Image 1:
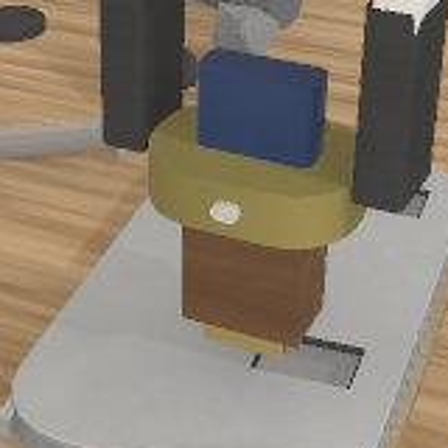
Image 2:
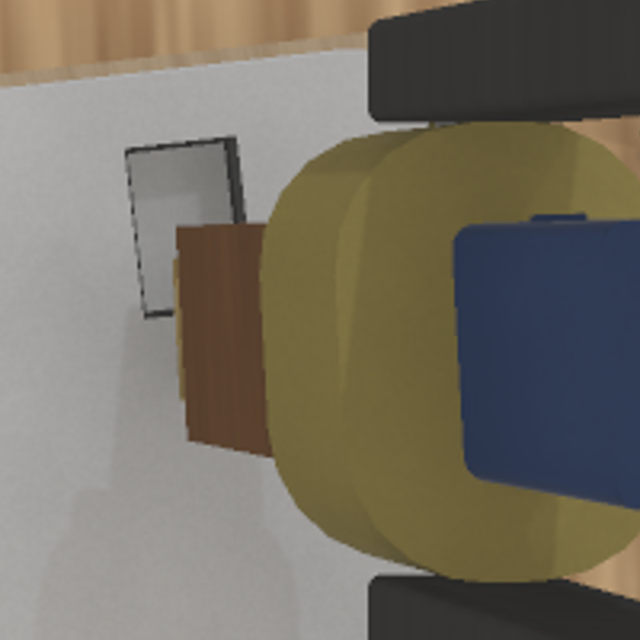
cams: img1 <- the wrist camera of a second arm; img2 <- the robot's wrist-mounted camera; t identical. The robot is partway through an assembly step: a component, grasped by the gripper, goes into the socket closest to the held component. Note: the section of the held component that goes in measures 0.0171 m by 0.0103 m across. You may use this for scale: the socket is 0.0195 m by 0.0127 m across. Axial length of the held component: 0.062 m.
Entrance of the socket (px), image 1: (308, 357)
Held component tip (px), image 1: (252, 336)
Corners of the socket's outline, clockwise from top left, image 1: (271, 330), (362, 349), (346, 386), (253, 365)
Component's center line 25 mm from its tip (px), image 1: (256, 235)
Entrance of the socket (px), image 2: (190, 227)
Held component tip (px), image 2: (215, 327)
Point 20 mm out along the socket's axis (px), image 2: (296, 226)
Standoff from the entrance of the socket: 2.6 mm
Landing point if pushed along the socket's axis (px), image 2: (203, 326)
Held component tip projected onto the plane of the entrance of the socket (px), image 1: (251, 346)
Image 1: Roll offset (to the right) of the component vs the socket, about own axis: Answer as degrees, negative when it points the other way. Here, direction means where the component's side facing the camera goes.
-4
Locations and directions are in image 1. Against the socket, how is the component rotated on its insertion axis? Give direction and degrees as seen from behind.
Clockwise 4°
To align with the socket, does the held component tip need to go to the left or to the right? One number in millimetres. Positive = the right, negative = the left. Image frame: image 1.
11.7
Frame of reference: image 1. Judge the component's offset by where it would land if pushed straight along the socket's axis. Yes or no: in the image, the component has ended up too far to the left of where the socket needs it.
Yes
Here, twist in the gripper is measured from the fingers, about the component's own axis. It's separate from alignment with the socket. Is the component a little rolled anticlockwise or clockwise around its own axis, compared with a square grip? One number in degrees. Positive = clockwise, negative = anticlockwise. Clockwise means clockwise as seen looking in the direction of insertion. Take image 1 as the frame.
-3
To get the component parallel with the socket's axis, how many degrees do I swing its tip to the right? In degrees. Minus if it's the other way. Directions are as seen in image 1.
1
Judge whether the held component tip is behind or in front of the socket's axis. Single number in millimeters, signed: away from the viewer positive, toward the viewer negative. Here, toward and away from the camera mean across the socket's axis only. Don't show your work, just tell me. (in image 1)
3.1
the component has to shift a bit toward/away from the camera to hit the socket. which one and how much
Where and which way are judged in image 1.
toward, 3.1 mm
